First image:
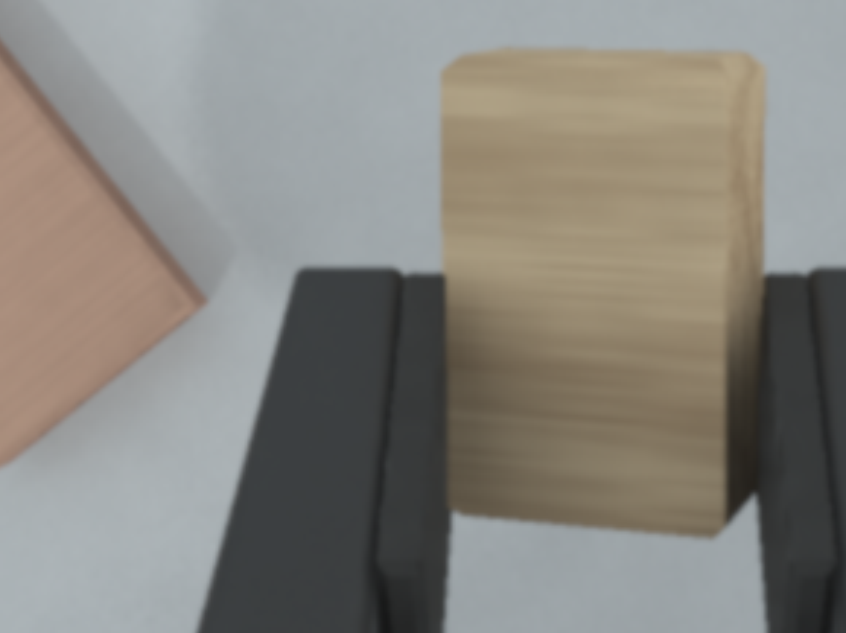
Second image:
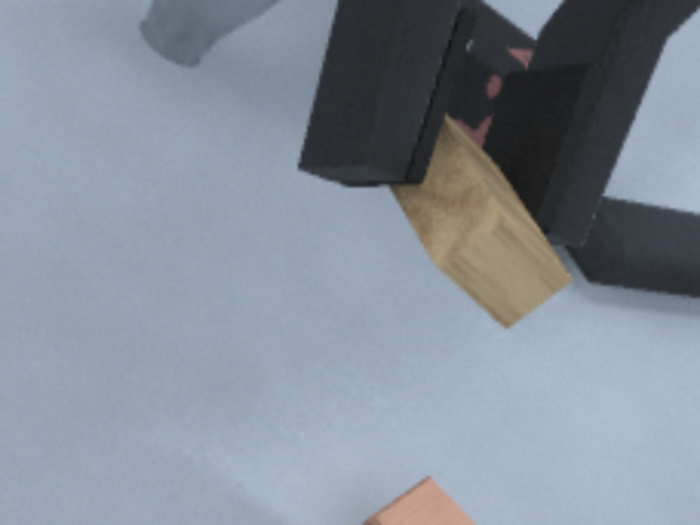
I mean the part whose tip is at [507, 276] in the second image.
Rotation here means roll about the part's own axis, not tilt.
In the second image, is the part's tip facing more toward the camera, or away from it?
Toward
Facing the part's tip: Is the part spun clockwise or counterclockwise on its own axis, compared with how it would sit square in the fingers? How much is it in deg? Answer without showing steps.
Clockwise, 18°
